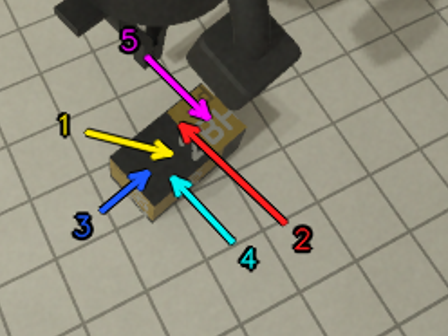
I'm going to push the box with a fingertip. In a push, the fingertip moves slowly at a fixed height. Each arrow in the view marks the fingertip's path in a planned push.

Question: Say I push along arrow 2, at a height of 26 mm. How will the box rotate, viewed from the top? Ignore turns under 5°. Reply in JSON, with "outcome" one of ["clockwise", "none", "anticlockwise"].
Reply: {"outcome": "anticlockwise"}
